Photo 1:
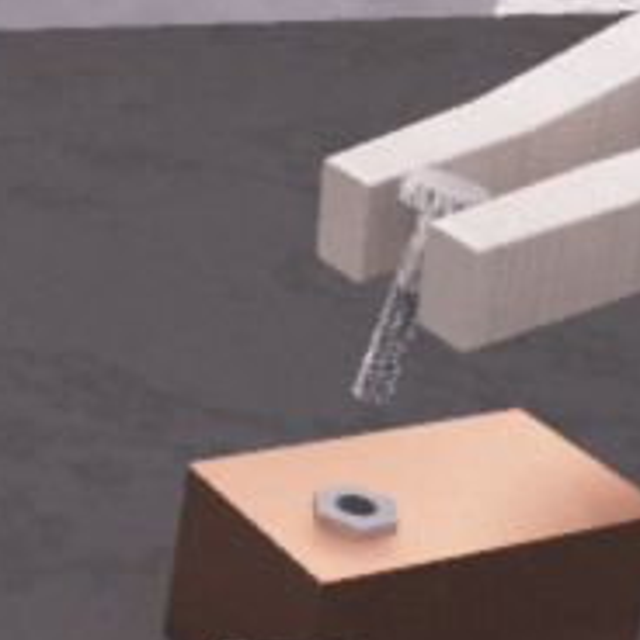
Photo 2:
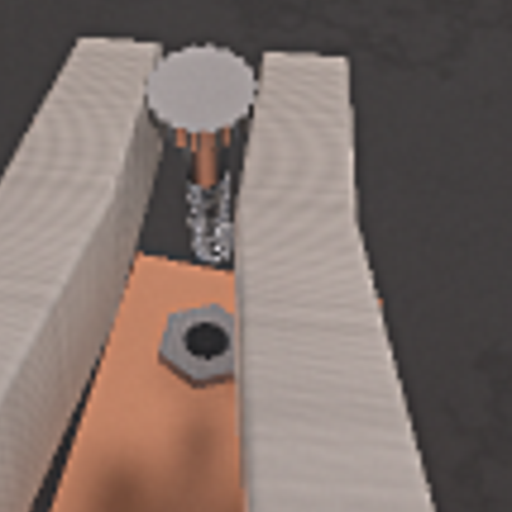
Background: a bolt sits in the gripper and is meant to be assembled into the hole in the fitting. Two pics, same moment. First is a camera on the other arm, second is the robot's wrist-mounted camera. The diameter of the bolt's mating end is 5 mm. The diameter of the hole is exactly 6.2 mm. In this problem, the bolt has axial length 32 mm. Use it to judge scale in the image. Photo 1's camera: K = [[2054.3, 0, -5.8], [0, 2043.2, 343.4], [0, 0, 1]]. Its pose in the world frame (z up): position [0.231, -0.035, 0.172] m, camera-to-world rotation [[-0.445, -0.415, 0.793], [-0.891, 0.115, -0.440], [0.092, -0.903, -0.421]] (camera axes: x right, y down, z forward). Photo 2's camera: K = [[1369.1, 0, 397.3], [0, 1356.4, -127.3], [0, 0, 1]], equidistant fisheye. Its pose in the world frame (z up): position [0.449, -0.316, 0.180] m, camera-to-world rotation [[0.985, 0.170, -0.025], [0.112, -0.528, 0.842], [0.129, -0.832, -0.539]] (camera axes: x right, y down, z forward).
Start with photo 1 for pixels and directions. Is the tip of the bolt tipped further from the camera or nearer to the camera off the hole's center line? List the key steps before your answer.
If it were straight, the bolt would be seen about 65° from end-on
It's seen about 70° from end-on
Its top leans 70 - 65 = 5° further from the camera, so its tip points nearer to the camera
So: nearer
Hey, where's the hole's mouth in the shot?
(356, 505)
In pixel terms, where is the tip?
(370, 396)
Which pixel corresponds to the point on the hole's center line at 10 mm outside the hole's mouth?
(368, 443)
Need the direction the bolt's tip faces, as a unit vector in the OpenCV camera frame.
[-0.26, 0.89, 0.37]
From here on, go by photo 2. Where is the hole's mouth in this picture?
(206, 340)
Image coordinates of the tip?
(212, 247)
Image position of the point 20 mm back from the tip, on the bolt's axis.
(205, 154)
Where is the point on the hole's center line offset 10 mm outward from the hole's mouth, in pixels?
(208, 294)
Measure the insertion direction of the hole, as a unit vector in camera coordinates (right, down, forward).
[-0.13, 0.83, 0.54]
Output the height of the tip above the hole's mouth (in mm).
17.8
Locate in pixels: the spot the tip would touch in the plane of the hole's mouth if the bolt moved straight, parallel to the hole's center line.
(207, 332)
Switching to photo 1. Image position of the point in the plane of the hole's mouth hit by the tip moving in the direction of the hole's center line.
(349, 507)
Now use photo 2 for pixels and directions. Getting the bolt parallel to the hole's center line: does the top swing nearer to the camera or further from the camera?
further
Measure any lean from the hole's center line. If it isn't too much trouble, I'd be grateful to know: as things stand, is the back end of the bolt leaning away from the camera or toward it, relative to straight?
Toward
